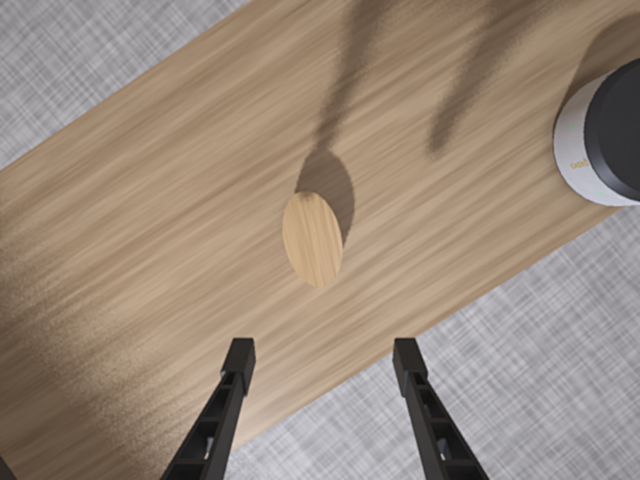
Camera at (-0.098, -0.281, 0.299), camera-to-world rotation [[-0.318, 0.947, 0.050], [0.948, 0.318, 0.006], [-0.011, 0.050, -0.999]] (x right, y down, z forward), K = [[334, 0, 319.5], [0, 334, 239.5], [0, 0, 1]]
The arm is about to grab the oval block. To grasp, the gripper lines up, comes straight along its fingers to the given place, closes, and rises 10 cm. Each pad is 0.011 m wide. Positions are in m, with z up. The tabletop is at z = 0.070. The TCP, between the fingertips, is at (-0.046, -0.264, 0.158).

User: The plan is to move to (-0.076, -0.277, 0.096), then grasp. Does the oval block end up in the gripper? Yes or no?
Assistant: No
